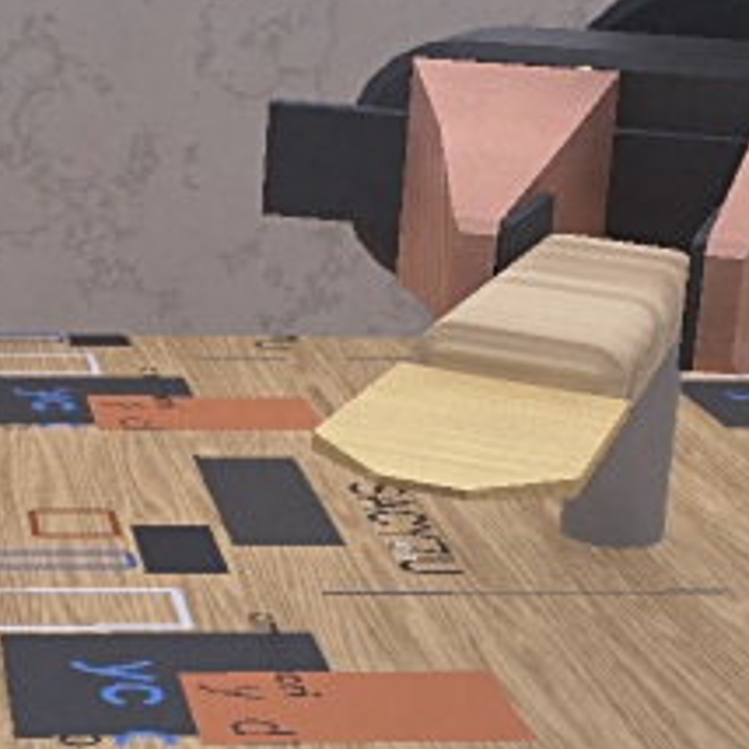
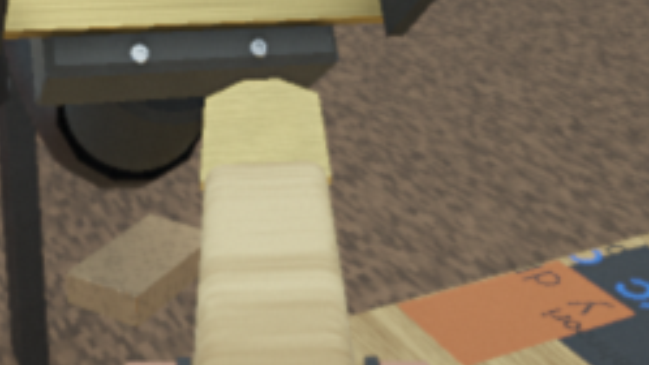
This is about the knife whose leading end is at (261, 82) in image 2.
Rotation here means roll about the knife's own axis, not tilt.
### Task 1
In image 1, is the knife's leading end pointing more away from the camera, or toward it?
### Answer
toward
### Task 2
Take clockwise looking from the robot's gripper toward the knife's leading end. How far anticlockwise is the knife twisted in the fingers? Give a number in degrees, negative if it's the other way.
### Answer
3
